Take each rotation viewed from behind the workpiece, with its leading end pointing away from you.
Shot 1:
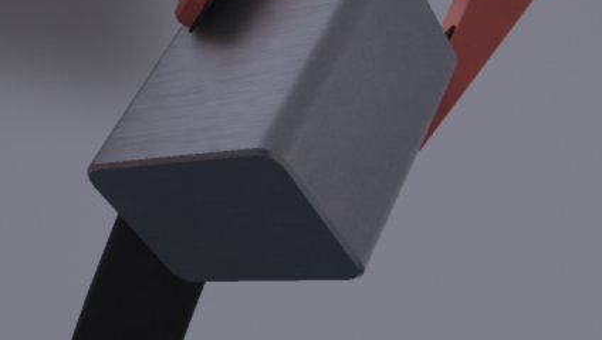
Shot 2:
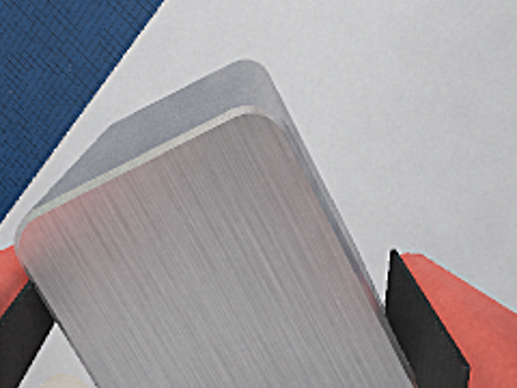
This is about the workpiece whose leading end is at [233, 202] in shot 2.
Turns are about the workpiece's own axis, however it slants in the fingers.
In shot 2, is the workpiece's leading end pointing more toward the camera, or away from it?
away
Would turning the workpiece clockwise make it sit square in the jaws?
yes
